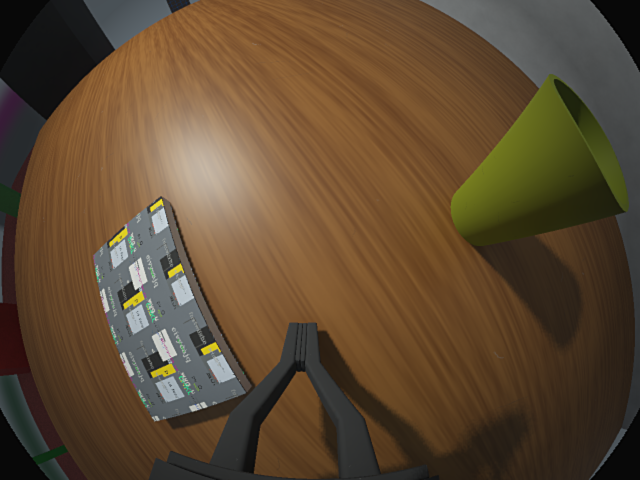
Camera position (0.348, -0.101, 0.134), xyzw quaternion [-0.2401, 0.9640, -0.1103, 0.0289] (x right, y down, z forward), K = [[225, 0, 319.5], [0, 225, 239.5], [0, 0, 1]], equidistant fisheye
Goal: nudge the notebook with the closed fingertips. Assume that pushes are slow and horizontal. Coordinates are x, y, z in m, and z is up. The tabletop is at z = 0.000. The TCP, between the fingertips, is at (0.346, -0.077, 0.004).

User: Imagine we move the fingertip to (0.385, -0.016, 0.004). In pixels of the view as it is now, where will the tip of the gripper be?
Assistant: (207, 373)

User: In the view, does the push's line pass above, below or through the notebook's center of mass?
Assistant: Below it

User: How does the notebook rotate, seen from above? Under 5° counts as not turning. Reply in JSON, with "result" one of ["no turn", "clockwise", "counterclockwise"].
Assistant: {"result": "clockwise"}

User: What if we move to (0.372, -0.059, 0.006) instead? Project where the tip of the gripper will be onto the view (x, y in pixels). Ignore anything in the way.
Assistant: (249, 331)
